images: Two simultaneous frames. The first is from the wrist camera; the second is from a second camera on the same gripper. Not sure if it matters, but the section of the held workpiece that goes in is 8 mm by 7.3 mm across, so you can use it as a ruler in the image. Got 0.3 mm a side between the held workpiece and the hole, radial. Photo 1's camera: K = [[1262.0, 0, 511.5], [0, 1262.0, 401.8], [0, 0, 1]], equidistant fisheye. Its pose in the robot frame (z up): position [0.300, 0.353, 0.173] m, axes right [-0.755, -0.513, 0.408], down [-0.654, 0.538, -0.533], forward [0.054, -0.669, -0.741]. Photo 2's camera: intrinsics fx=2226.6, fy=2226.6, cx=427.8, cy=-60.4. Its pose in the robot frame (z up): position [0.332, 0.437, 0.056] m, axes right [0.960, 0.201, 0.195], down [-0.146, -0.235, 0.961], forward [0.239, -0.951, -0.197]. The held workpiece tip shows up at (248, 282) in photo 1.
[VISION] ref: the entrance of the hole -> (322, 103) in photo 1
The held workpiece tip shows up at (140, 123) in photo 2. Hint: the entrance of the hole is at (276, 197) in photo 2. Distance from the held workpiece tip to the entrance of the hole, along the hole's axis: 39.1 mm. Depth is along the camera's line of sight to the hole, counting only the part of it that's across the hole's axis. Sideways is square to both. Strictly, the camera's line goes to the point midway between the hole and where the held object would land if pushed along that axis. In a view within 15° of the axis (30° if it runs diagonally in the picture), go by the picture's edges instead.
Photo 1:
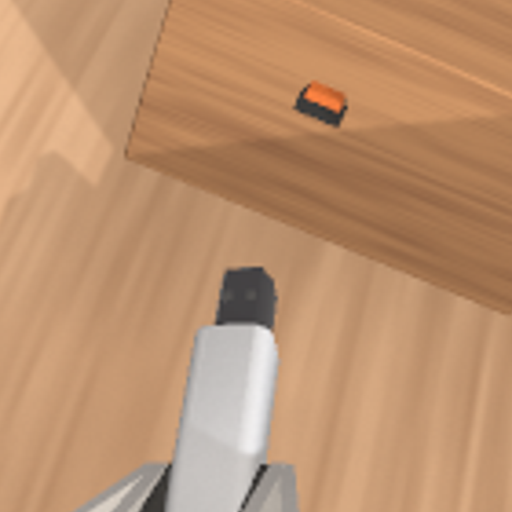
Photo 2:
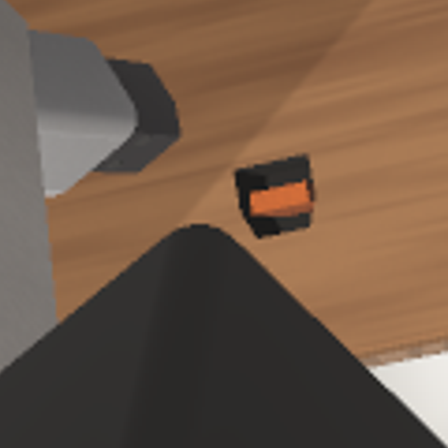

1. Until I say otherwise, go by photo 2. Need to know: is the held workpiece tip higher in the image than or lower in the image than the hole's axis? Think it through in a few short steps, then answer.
Tip at (140, 123), hole at (276, 197)
Gap along the axis ≈ 39.1 mm
Pushed straight in, it lands at (267, 149)
Its miss has a component of 45.7 px toward the top of the picture
Scale that way ≈ 9.42 px/mm
Offset = 45.7 / 9.42 = 4.9 mm
Final answer: Higher
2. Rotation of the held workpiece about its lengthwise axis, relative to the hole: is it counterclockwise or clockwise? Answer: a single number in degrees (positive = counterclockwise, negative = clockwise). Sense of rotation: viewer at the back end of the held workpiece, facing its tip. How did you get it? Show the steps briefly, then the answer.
Across its tip, its midline runs from (120, 90) to (160, 155)
Matched to the hole, that would run from (133, 83) to (146, 162)
So it's rolled about 24° counterclockwise
Final answer: 24
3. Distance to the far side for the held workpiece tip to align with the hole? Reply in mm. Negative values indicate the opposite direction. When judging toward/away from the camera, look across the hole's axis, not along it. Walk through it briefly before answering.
Photo 2: tip at (140, 123), hole at (276, 197)
Photo 1: tip at (248, 282), hole at (322, 103)
Let g be the gap along the axis, d the offset away from photo 2's camera, and s the offset downward in photo 2
s ≈ -4.9 mm
In photo 2 it looks 13.1 mm out along the axis: 0.29 g + 0.96 d + 0.03 s = 13.1
In photo 1 it looks 29.3 mm out along the axis: 0.65 g + 0.29 d - 0.71 s = 29.3
Solving: g = 38.8 mm, d = 2.1 mm
Final answer: -2.1
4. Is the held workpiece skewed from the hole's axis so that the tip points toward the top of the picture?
Yes
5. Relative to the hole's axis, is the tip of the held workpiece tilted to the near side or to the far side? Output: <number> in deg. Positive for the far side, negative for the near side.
-9
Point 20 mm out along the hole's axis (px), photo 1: (290, 178)
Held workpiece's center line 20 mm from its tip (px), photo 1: (231, 389)
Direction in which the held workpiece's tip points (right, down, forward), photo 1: [0.00, -0.82, 0.57]
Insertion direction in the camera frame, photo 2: [0.23, 0.15, 0.96]
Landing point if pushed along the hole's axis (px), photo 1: (313, 124)
